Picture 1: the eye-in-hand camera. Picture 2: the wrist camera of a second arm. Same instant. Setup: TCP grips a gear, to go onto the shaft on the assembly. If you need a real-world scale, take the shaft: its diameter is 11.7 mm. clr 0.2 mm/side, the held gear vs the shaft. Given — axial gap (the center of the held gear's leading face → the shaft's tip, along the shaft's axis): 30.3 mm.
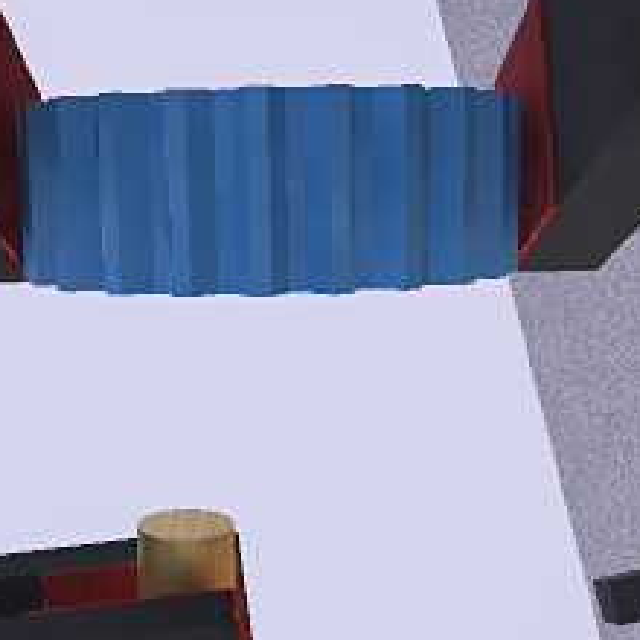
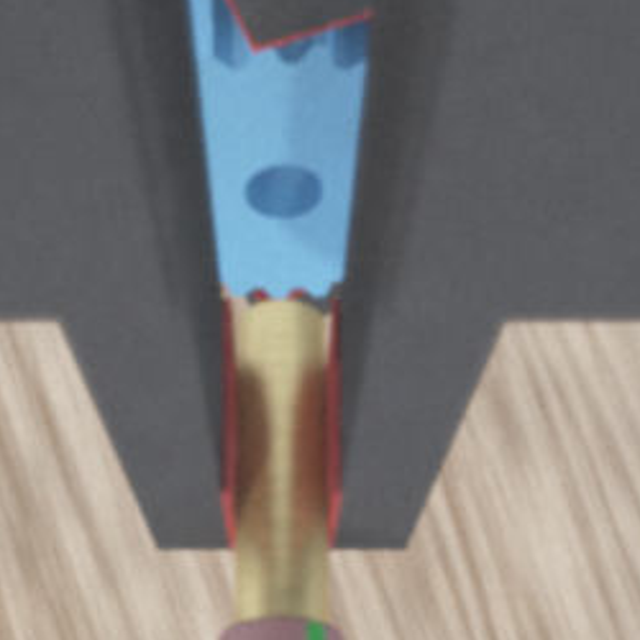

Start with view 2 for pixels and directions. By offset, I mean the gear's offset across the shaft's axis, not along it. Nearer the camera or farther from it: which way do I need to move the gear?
Nearer the camera.
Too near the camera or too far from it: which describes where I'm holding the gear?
Too far from it.
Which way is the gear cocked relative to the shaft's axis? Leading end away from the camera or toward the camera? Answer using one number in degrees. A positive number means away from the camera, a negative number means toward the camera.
+1.4
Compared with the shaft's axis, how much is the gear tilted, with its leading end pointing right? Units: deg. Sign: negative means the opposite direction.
+1.6
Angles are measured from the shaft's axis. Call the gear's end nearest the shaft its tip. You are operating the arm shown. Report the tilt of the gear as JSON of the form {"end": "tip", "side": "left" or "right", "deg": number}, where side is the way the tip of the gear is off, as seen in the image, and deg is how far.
{"end": "tip", "side": "right", "deg": 1.6}
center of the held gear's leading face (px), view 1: (270, 271)
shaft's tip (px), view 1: (185, 524)
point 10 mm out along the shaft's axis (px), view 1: (184, 442)
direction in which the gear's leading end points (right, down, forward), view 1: [0.02, 0.99, 0.17]
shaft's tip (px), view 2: (281, 326)
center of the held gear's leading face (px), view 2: (283, 192)
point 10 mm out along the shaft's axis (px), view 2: (281, 263)
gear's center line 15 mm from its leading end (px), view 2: (281, 111)
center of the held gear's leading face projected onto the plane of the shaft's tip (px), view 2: (284, 367)
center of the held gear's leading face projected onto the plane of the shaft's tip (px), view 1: (270, 525)
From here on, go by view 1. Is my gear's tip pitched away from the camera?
No.
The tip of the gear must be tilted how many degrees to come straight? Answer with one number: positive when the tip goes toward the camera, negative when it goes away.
-1.7°
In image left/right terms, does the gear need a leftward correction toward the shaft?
Yes
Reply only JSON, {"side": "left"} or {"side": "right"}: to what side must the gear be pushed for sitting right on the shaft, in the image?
{"side": "left"}
